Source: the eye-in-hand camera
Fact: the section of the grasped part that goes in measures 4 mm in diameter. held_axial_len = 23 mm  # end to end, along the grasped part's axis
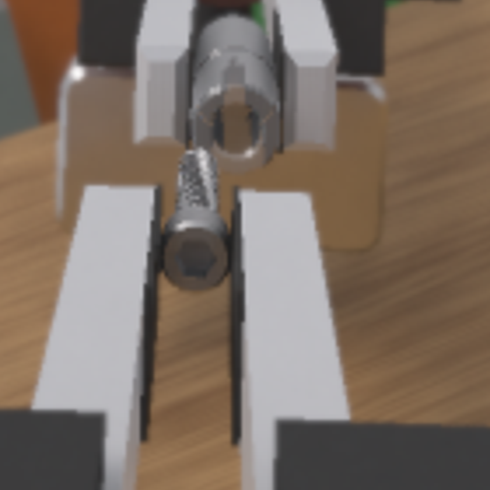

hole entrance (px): [236, 130]
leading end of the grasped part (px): [198, 167]
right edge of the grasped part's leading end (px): [218, 168]
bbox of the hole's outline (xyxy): [211, 105, 261, 155]
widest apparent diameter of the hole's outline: 50 px
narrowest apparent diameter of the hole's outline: 50 px
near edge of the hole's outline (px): [236, 105]
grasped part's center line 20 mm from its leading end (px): [195, 244]
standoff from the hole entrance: 12.8 mm
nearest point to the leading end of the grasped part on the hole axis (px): [238, 169]
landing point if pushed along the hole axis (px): [199, 128]
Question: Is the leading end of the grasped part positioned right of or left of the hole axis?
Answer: left
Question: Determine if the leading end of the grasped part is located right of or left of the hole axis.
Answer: left
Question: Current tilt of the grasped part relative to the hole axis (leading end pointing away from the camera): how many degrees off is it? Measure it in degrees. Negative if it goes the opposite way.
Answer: 0
